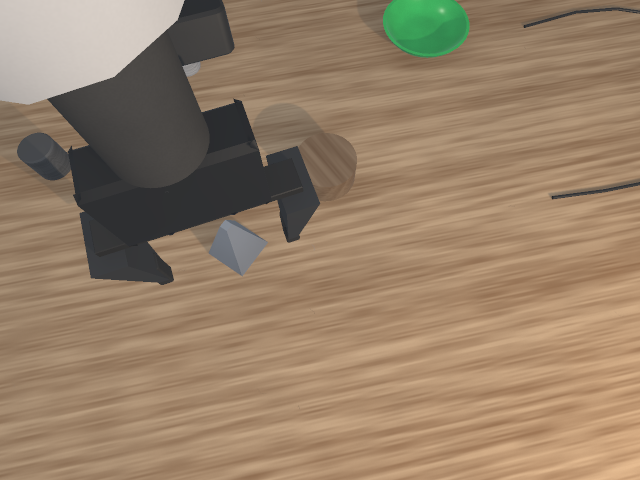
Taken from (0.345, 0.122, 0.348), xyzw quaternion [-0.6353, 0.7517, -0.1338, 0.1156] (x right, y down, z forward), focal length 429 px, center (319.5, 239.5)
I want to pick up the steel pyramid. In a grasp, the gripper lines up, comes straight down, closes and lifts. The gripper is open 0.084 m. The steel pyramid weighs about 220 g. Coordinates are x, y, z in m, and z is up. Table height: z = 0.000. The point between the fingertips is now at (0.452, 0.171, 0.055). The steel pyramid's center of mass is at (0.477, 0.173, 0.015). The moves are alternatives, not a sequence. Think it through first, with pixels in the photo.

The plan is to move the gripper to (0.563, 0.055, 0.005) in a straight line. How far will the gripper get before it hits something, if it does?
Path of the gripper's tip: (229, 254) to (353, 140)
Height above the table: 0.055 m to 0.005 m
After 0.046 m, a finger hits the steel pyramid at (217, 231).
Answer: About 0.046 m

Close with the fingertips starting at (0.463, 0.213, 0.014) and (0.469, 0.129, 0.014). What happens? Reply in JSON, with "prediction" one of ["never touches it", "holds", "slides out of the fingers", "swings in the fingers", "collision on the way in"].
Open fingertips: (187, 266) and (288, 243)
Their height above the table: 0.014 m
Way in: clear.
The fingers overlap it by 0.032 m from their tips.
They meet a corner or a slope.
That's too steep for friction to hold.
Answer: {"prediction": "slides out of the fingers"}

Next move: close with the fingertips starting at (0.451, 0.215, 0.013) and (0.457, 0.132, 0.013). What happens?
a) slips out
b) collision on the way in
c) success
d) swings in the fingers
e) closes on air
Open fingertips: (186, 281) and (287, 257)
Their height above the table: 0.013 m
Way in: clear.
The fingers overlap it by 0.003 m from their tips.
They meet a corner or a slope.
That's too steep for friction to hold.
Answer: a

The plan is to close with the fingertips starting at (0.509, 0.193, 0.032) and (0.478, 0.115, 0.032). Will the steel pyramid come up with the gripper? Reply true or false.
Open fingertips: (202, 203) and (303, 223)
Their height above the table: 0.032 m
Way in: clear.
Between the pads: nothing. They close 0.005 m to the side of it.
Answer: false

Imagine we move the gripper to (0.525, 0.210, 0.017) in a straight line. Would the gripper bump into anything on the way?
Path of the gripper's tip: (229, 254) to (186, 196)
Height above the table: 0.055 m to 0.017 m
Nothing is in the way.
Answer: No

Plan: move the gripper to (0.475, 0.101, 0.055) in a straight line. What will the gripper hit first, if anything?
Path of the gripper's tip: (229, 254) to (320, 211)
Height above the table: 0.055 m to 0.055 m
Nothing is in the way.
Answer: Nothing
